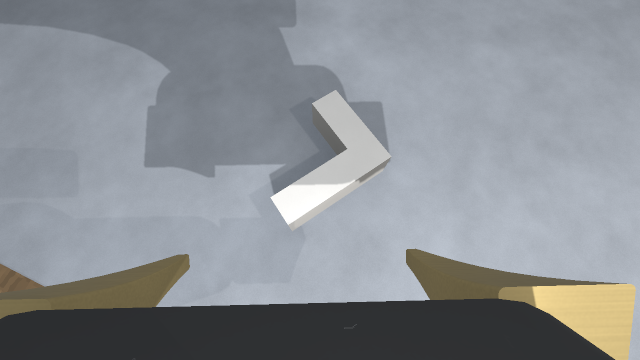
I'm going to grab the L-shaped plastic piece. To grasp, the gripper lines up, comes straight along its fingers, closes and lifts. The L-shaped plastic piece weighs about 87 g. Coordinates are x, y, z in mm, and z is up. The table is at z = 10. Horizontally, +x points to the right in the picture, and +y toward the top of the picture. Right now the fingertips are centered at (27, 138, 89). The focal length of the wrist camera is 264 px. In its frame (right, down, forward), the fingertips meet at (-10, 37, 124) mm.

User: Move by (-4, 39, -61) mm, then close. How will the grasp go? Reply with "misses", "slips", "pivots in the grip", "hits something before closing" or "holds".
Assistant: slips

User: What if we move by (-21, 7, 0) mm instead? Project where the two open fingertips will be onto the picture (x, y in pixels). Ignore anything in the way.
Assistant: (147, 244) and (360, 239)

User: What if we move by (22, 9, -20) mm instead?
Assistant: (249, 245) and (432, 241)

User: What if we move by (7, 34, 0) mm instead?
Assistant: (214, 191) and (413, 187)
